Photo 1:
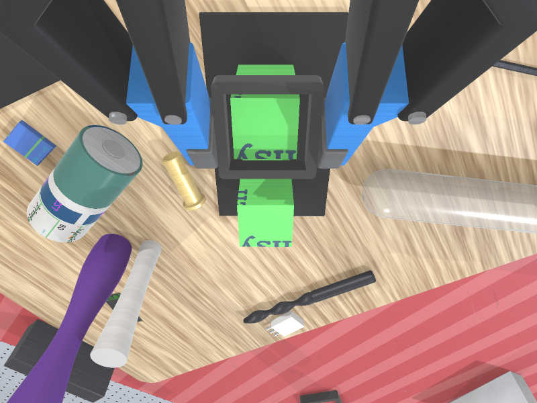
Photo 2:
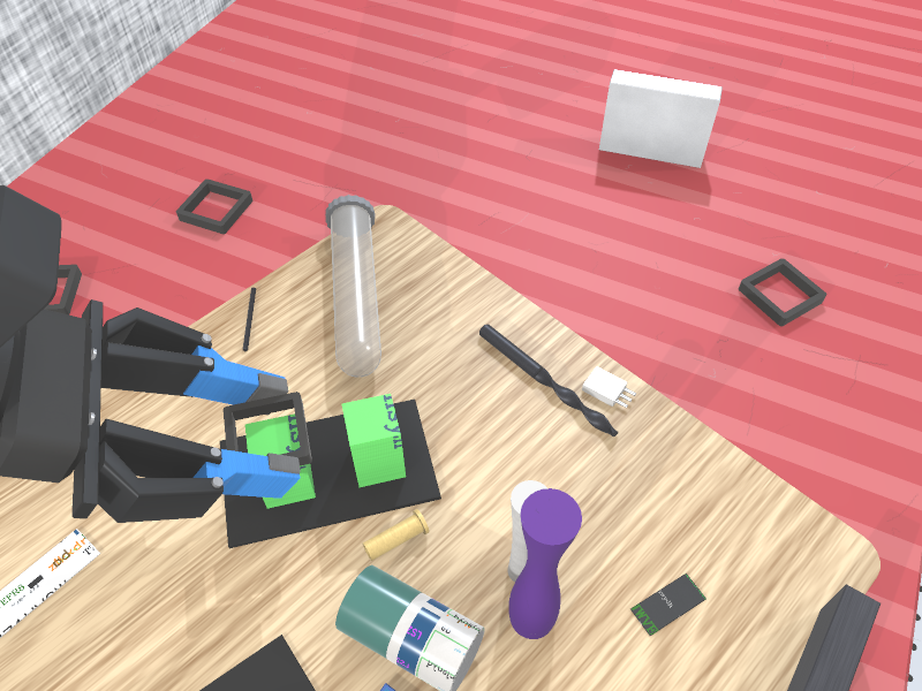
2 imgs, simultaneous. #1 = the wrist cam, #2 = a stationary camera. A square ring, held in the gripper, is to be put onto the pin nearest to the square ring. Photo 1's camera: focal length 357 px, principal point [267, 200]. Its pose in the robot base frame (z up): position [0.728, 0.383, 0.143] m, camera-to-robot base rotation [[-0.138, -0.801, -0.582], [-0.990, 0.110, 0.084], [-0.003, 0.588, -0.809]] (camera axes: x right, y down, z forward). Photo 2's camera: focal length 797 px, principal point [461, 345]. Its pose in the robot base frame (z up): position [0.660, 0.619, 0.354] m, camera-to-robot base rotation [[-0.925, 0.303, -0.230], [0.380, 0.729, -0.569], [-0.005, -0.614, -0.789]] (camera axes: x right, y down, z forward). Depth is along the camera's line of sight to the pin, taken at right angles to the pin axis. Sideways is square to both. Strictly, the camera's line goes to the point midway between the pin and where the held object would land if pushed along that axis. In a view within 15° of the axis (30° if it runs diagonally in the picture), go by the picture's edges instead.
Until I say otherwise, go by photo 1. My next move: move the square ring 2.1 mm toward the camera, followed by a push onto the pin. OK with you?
No. That move goes the wrong way. Shift the square ring 2.1 mm away from the camera. Then guide it straight on.
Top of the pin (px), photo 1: [265, 130]
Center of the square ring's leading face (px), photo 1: [267, 125]
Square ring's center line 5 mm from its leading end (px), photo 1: [267, 131]
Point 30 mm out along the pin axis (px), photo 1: [264, 170]
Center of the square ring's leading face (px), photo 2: [268, 439]
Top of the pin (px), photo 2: [273, 440]
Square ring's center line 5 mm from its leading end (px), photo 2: [266, 433]
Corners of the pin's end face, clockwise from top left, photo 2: [244, 424], [295, 413], [302, 456], [249, 467]
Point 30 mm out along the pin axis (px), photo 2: [260, 406]
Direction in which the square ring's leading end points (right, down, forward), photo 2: [0.00, 0.62, 0.79]
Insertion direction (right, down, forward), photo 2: [0.01, 0.61, 0.79]
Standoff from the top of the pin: 0.2 mm
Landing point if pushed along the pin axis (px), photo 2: [268, 439]
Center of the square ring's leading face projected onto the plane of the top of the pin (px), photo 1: [267, 125]
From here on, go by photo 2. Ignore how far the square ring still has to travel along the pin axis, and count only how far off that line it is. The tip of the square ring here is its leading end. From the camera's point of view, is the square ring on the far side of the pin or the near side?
The far side
